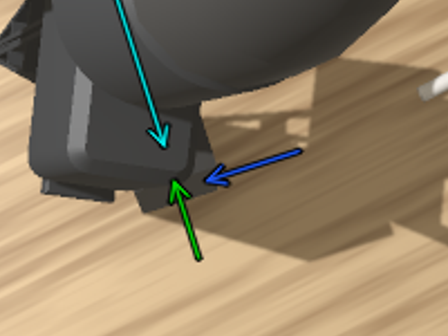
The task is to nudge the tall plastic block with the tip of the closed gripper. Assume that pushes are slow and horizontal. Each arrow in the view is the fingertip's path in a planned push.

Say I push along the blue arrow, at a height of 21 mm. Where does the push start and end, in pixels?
From (299, 151) to (207, 180)

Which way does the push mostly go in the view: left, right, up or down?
left

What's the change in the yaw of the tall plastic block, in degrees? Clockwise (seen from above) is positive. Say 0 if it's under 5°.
13
